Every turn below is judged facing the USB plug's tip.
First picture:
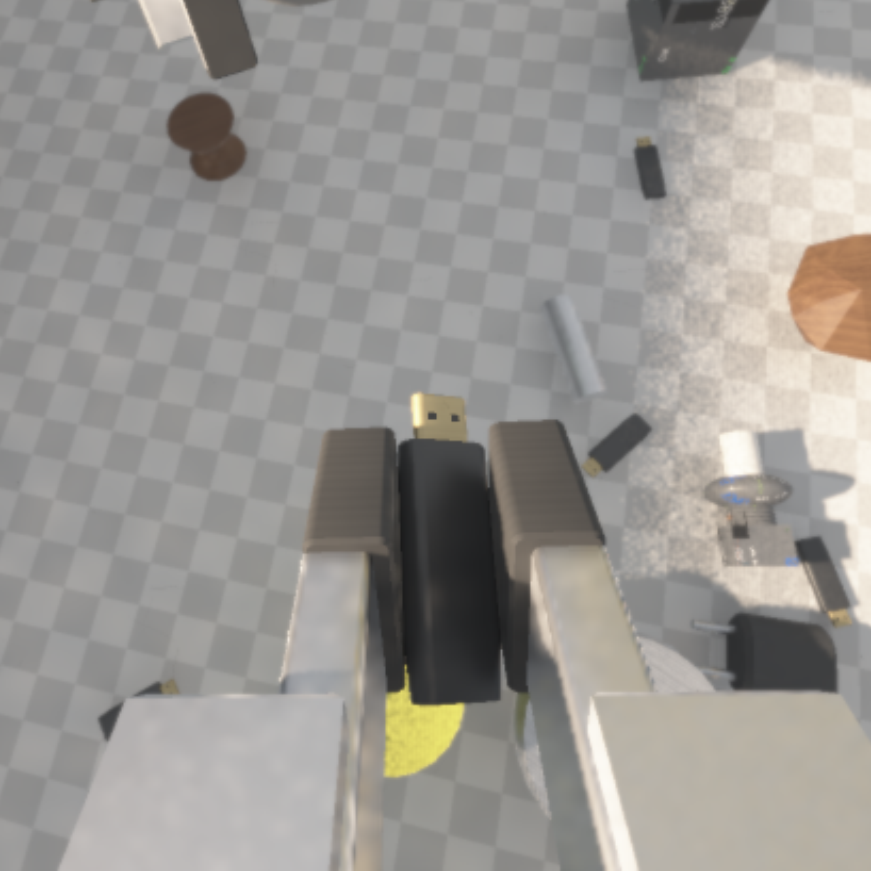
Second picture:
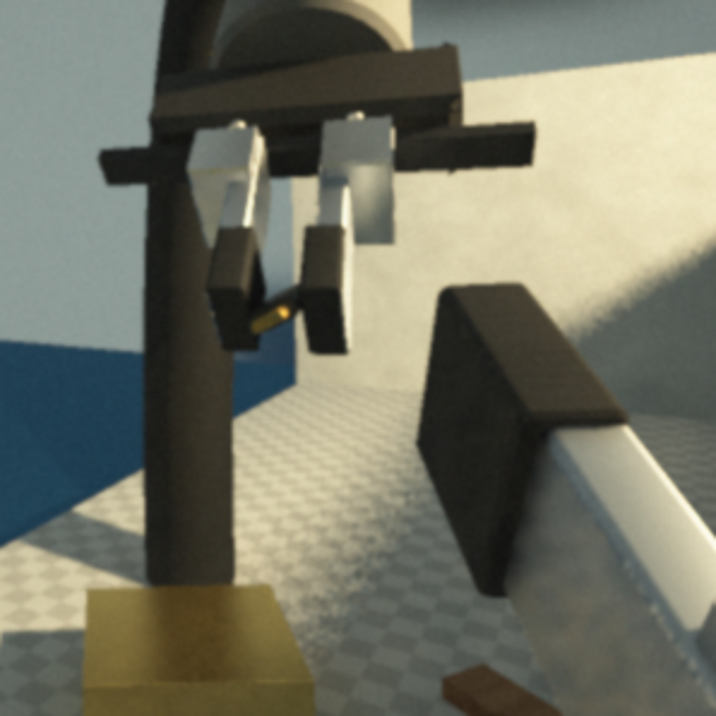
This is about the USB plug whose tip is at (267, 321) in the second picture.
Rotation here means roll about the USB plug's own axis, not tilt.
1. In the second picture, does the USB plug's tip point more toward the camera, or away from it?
Toward
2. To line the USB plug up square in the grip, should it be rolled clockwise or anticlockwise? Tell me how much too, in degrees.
Clockwise, 27 degrees
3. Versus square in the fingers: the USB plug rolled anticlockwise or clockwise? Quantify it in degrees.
Anticlockwise, 27 degrees
